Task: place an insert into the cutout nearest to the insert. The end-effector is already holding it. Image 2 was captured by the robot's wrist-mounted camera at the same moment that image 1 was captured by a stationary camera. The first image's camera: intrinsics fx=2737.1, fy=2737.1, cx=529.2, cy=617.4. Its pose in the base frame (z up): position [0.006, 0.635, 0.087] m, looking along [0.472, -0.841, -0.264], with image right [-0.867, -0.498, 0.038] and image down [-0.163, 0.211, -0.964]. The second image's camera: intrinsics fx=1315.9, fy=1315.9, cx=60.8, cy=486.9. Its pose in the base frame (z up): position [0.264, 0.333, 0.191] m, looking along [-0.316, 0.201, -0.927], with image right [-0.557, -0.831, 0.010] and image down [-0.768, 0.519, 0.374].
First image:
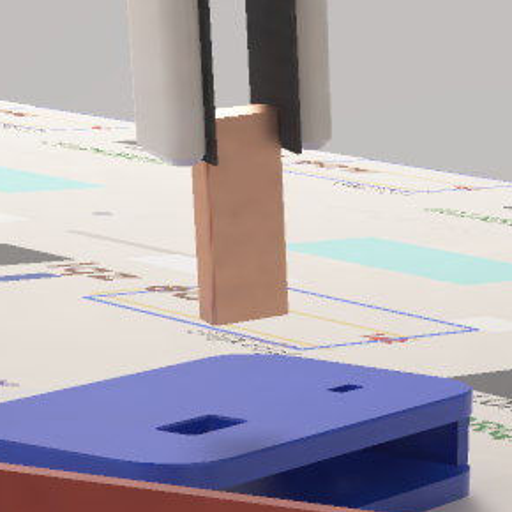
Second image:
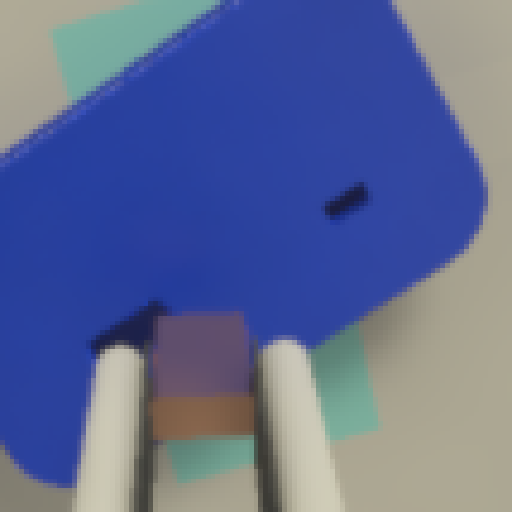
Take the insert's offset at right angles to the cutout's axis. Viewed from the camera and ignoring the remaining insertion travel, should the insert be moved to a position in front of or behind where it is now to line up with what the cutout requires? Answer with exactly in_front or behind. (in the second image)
behind
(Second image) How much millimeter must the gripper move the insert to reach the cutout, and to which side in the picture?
8.7 mm to the left
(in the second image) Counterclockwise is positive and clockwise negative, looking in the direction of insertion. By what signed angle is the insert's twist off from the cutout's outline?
-30°
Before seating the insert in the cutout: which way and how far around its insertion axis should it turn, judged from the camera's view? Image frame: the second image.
counterclockwise 30°
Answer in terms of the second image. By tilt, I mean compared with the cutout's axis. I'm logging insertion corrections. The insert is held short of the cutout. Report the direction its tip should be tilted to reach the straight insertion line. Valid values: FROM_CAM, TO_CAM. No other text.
FROM_CAM
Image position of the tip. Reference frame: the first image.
(244, 315)
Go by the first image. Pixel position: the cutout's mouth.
(202, 424)
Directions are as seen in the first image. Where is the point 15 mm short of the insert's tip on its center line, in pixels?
(238, 204)
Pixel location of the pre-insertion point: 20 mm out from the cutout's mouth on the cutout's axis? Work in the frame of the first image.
(202, 272)
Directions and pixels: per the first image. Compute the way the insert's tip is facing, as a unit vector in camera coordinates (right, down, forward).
[0.01, 0.93, 0.37]
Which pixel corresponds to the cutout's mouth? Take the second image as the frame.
(133, 341)
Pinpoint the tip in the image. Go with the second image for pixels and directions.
(200, 332)
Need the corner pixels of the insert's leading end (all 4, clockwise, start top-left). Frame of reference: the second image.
(155, 315), (243, 311), (244, 349), (157, 352)
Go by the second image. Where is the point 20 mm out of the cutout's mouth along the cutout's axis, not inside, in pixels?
(143, 384)
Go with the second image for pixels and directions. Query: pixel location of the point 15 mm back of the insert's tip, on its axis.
(201, 376)
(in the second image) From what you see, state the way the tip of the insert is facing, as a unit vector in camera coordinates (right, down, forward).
[0.08, -0.45, 0.89]
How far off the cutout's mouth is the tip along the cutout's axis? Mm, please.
13.3 mm
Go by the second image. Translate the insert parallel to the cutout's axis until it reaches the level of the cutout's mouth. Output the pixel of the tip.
(189, 306)
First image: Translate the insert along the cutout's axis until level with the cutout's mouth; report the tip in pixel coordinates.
(243, 414)
